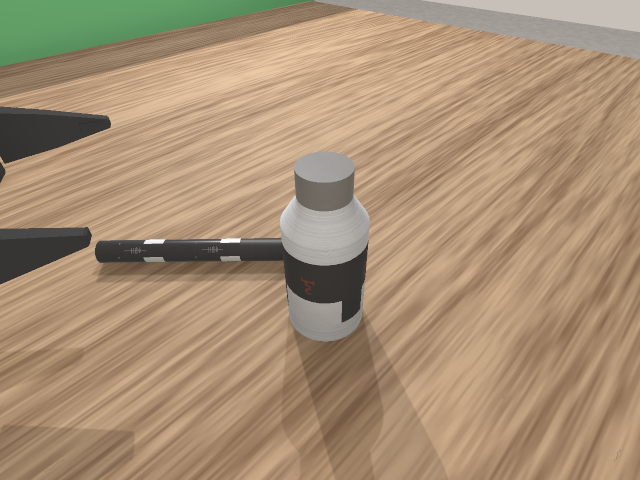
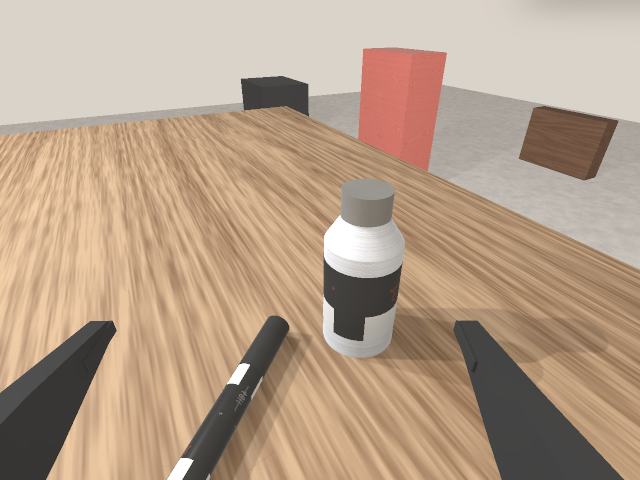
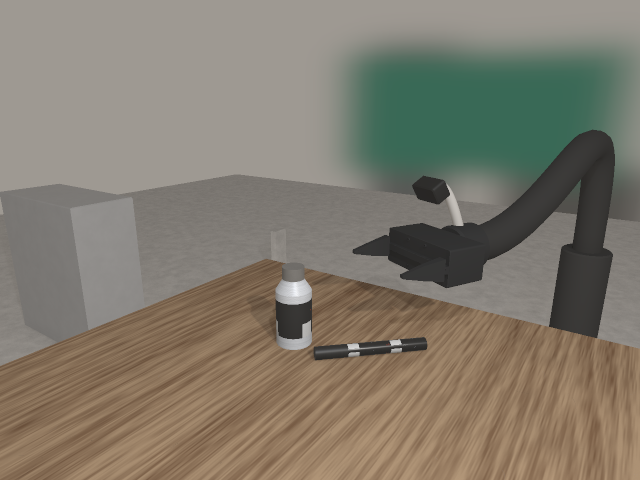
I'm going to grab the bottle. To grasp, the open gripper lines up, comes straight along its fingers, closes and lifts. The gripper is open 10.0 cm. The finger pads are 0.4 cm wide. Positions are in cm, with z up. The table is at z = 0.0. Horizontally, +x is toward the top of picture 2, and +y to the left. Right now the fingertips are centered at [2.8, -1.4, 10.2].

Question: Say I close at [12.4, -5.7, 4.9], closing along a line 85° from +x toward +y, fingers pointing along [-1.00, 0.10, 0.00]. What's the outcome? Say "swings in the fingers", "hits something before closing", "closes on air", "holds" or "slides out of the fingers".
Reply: holds
